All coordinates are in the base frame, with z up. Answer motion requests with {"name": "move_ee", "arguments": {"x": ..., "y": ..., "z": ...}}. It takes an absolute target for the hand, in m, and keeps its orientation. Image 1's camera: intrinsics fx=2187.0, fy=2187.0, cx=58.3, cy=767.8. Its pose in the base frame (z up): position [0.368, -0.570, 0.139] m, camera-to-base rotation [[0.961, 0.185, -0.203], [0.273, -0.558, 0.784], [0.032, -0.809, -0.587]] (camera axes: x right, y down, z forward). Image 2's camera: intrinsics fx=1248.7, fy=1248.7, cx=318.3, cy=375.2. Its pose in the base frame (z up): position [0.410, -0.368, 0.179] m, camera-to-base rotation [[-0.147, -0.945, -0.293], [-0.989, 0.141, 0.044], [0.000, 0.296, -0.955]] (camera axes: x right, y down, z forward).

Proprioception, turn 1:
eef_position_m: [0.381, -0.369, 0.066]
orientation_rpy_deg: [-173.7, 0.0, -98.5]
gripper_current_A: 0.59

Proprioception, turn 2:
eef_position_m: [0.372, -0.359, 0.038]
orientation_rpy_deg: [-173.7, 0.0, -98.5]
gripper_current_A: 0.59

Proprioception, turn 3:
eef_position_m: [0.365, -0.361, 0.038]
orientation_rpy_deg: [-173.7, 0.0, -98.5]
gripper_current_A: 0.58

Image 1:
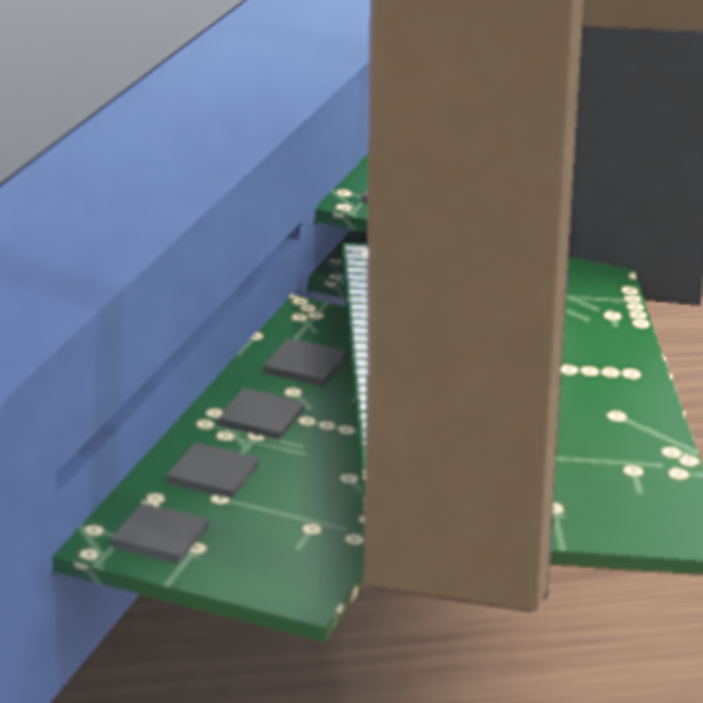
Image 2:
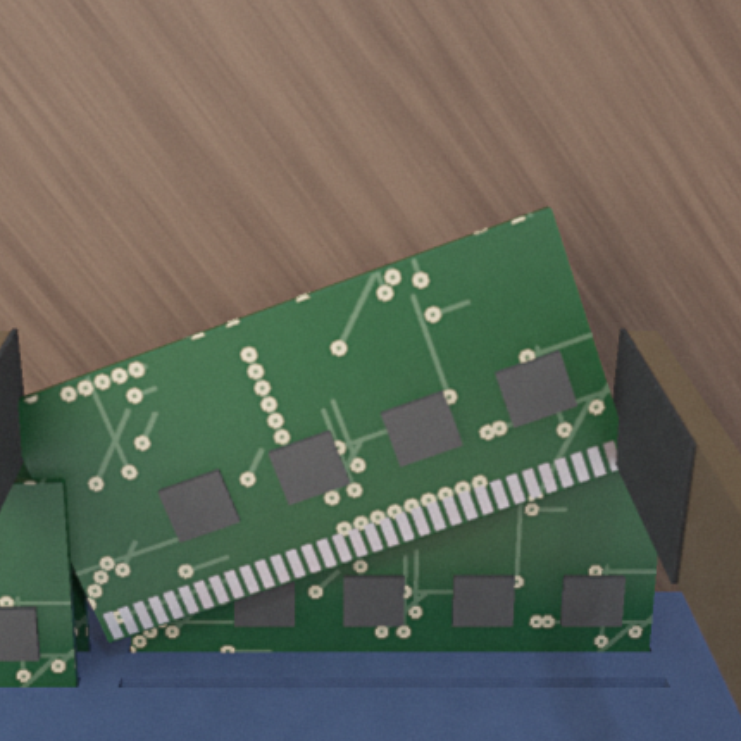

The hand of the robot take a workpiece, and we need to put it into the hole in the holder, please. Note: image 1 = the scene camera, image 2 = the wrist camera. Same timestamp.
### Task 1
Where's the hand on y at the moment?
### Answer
-0.361
